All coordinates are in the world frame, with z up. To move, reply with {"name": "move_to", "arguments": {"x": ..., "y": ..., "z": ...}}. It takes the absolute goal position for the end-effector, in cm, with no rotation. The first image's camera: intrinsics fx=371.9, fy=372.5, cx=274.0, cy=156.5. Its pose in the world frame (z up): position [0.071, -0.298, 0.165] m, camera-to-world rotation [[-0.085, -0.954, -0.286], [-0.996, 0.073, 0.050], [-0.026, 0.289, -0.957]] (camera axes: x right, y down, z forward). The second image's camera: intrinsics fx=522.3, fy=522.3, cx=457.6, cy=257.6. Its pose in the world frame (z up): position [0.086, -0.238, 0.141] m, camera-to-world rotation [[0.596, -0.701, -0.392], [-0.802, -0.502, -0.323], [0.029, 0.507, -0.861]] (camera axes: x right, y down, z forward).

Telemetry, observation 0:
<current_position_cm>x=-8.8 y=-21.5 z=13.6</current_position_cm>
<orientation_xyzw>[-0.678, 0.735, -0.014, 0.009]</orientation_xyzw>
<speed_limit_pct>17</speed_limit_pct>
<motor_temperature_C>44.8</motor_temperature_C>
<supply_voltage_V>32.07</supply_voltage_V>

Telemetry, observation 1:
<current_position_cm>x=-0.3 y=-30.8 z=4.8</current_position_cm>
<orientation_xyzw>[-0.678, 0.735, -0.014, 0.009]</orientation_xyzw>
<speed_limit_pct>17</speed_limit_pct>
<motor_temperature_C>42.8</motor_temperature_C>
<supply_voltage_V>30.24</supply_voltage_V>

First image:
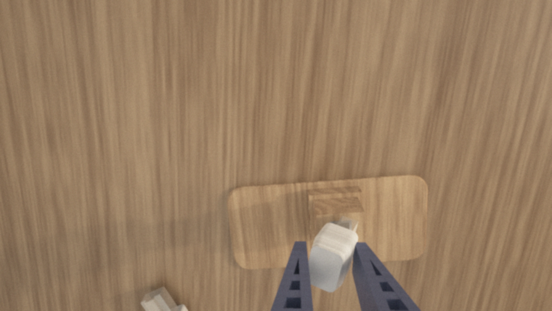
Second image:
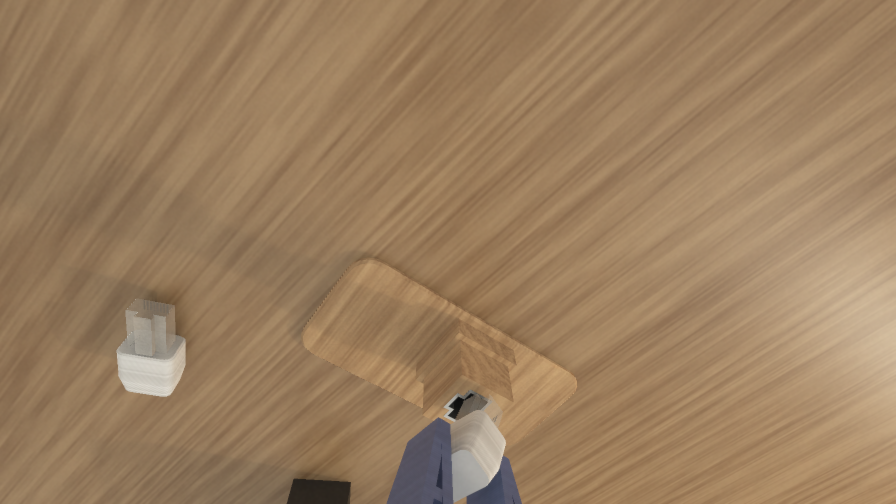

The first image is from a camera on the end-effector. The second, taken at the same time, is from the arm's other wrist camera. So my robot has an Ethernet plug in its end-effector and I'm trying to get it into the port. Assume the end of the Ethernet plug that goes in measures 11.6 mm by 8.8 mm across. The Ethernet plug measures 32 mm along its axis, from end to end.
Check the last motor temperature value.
42.8 C

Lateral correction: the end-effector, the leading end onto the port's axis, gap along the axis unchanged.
{"name": "move_to", "arguments": {"x": -0.7, "y": -30.6, "z": 4.8}}

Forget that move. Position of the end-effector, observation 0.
x=-8.8 y=-21.5 z=13.6
